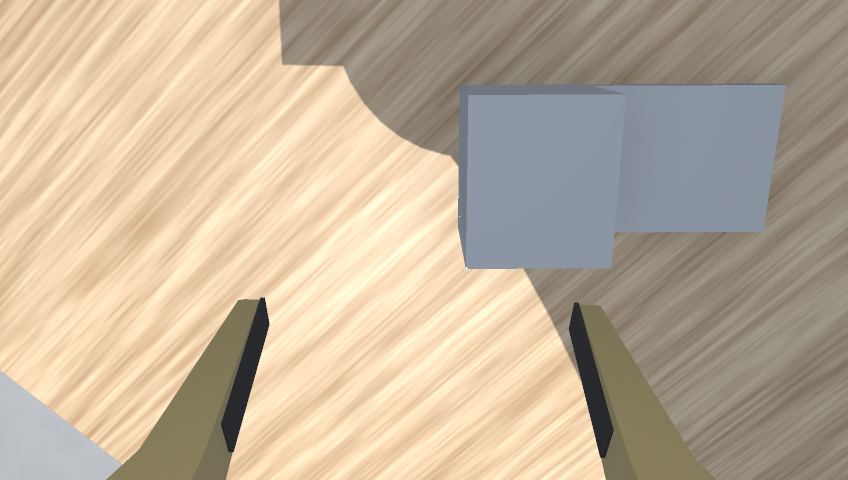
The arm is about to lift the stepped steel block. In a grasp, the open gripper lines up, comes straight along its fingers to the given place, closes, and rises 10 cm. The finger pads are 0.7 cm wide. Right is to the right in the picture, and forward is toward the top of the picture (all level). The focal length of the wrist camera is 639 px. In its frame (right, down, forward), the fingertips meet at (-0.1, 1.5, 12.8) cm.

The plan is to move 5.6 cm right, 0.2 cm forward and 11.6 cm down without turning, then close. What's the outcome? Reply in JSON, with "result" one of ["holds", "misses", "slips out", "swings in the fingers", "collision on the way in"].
{"result": "collision on the way in"}

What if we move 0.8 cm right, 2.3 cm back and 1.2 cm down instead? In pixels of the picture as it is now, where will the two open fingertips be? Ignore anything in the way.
(320, 384) and (587, 388)

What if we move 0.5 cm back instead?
(269, 334) and (569, 339)
